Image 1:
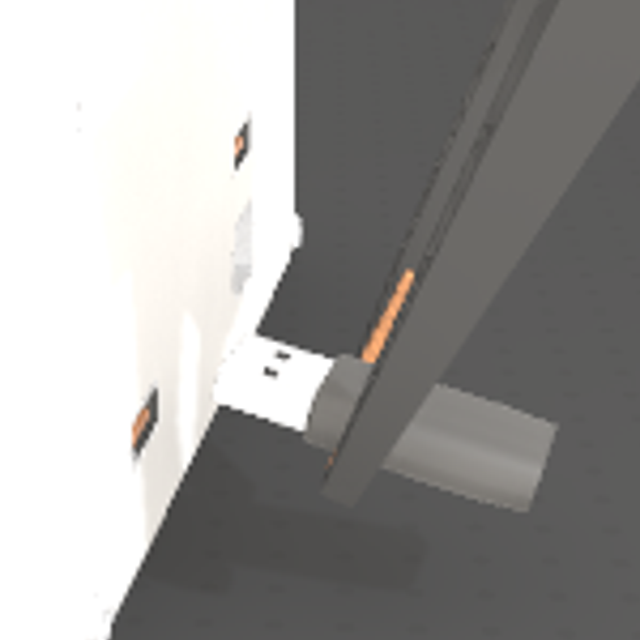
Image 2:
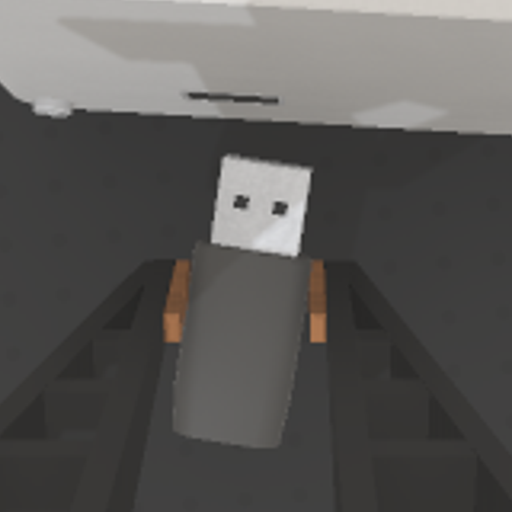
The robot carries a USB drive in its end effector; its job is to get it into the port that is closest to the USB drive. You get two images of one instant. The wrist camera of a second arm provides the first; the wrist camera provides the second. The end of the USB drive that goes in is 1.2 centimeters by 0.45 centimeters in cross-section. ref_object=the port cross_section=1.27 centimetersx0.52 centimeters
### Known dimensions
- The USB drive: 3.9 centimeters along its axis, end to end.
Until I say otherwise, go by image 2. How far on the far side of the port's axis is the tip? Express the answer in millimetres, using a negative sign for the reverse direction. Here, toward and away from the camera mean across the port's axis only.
-6.2
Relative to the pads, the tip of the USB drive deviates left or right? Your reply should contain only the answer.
right
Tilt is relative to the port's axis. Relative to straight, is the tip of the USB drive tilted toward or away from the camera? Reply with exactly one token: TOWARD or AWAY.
TOWARD
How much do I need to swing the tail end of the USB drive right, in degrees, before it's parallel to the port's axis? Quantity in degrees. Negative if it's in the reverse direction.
5
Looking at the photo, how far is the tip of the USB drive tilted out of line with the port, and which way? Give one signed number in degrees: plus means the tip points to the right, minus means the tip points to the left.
5°
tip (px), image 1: (228, 365)
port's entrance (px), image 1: (145, 423)
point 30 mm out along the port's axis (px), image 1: (391, 441)
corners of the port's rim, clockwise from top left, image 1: (156, 383), (158, 420), (133, 464), (131, 426)
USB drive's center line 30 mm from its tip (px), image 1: (466, 444)
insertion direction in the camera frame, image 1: [-0.95, -0.06, 0.31]
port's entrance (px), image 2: (233, 98)
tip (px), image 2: (268, 162)
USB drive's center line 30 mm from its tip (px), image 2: (235, 374)
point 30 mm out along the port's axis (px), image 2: (220, 311)
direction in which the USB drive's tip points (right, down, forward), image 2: [0.16, -0.97, -0.19]
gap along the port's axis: 9.5 mm
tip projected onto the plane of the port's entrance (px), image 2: (272, 92)
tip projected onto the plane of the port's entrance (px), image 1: (153, 361)
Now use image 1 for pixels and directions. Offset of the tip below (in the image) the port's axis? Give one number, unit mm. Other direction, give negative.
-7.8
